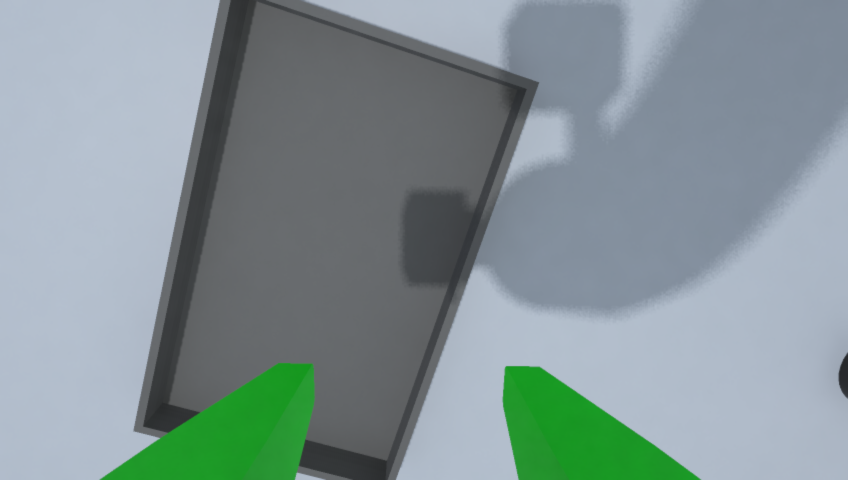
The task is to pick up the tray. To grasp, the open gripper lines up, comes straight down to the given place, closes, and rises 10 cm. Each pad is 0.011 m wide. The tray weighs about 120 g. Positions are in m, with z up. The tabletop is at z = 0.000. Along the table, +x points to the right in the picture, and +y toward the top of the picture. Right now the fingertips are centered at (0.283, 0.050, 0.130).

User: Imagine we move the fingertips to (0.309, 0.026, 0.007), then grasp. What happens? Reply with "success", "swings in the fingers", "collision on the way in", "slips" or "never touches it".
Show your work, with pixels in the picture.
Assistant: Open fingertips: (416, 294) and (512, 296)
Their height above the table: 0.007 m
Way in: clear.
The fingers overlap it by 0.016 m from their tips.
Width at the pads: 0.008 m
Once gripped, the pads press on it head-on.
Weight: about 120 g
Center of mass: (325, 260), 0.063 m horizontally from the middle of where it's gripped
The pads can hold that.
Answer: success
